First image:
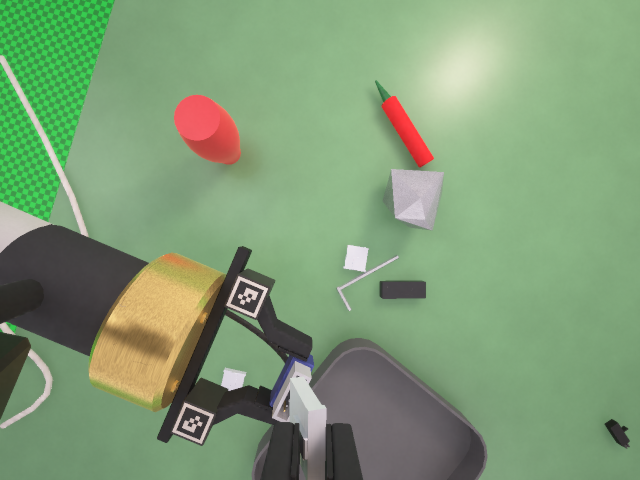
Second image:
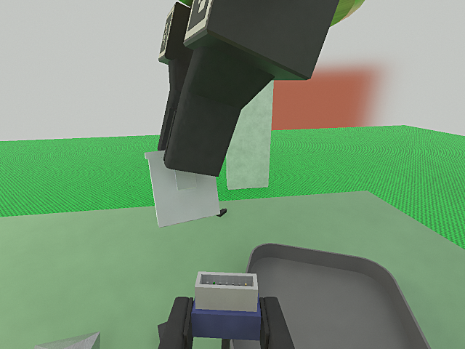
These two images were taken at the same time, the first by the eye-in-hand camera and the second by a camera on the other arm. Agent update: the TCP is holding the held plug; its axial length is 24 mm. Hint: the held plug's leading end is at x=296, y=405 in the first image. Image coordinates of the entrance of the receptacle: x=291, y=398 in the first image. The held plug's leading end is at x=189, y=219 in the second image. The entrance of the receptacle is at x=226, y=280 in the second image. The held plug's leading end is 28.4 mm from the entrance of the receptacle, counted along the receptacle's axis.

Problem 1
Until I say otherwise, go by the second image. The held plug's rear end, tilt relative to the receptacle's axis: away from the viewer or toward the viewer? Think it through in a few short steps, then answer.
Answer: If it were straight, the held plug would be seen about 62° from end-on
It's seen about 75° from end-on
Its rear end leans 75 - 62 = 13° away from the viewer, so its leading end points toward the viewer
Final answer: away
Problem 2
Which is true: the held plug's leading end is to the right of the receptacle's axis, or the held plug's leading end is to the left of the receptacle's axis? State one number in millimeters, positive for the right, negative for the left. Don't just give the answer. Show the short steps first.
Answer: Leading end at x=189, y=219, receptacle at x=226, y=280
Gap along the axis ≈ 28.4 mm
Pushed straight in, it lands at x=193, y=287
Its miss has a component of 33.8 px to the left
Scale that way ≈ 2.62 px/mm
Offset = 33.8 / 2.62 = 12.9 mm
Final answer: -12.9
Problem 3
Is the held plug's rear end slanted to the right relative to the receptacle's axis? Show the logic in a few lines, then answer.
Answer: Leading end at x=189, y=219
10 mm back along its center line: x=185, y=190
If it were straight, that would be at x=188, y=191
The difference has a component of 3.3 px to the left
At about 3.06 px/mm, that's 3.3 / 3.06 = 1.1 mm
Its rear end leans asin(1.1 / 10) = 6° that way, so its leading end points to the right
Final answer: no
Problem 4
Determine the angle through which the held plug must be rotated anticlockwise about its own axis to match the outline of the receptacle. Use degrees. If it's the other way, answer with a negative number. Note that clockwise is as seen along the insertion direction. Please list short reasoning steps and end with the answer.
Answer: Across its leading end, its midline runs from x=158, y=226 to x=218, y=213
Matched to the receptacle, that would run from x=160, y=222 to x=219, y=216
So it's rolled about 25° anticlockwise
Final answer: -25
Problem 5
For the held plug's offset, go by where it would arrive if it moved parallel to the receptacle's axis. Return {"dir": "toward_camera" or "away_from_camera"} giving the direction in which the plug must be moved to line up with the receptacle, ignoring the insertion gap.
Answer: {"dir": "away_from_camera"}
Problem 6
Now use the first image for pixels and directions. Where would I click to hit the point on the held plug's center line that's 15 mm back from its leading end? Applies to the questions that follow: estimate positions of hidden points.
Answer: x=308, y=429
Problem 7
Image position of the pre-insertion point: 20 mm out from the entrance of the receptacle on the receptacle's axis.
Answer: x=291, y=426
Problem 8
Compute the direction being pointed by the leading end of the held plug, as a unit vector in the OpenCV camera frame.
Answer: [-0.30, 0.00, 0.95]
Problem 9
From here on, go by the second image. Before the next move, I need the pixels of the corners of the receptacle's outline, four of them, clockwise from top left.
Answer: x=201, y=274, x=252, y=276, x=253, y=286, x=199, y=284
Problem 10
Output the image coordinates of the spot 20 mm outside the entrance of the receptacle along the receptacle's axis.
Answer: x=226, y=235
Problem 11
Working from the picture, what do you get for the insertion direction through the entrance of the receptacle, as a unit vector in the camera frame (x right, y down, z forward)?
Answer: [0.00, 0.96, 0.30]
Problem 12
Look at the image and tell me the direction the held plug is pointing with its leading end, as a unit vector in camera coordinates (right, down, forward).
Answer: [0.12, 0.99, 0.09]
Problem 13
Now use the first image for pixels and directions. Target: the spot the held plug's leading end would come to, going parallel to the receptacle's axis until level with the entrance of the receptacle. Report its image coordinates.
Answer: x=295, y=369
